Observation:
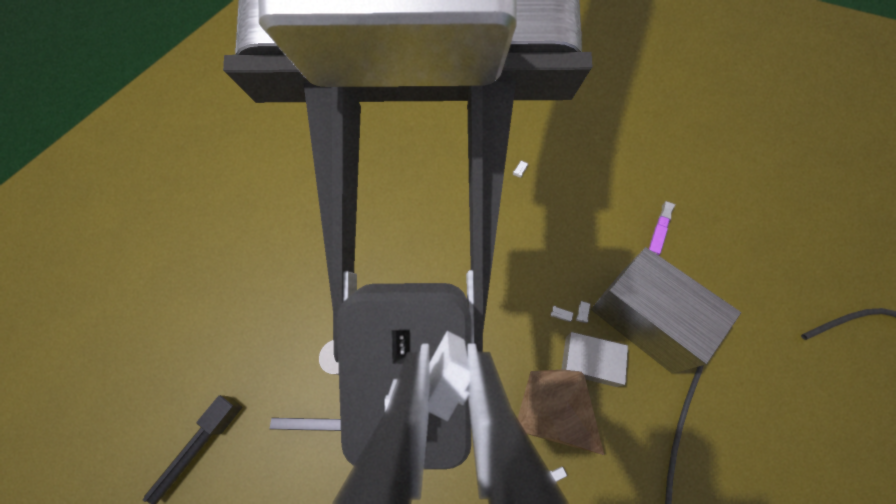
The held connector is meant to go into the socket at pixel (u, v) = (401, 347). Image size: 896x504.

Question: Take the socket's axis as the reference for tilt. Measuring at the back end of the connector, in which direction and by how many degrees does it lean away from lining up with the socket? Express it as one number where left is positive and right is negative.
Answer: -2°

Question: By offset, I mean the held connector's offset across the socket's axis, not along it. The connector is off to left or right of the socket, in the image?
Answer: Right

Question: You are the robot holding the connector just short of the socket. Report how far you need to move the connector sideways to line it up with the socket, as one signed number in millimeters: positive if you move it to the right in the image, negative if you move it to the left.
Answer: -11 mm

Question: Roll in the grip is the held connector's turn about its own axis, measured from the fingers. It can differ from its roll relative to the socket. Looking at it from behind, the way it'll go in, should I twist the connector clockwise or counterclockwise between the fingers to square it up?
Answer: counterclockwise

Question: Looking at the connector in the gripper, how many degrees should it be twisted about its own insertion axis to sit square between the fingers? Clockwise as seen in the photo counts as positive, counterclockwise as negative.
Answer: -29°

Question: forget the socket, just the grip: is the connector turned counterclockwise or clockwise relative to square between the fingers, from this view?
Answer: clockwise

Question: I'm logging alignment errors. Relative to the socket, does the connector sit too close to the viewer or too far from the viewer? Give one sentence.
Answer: It sits too close to the viewer.

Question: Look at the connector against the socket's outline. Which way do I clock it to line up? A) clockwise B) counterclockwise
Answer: B

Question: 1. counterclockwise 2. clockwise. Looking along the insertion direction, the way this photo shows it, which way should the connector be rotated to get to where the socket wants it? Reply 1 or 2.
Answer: 1
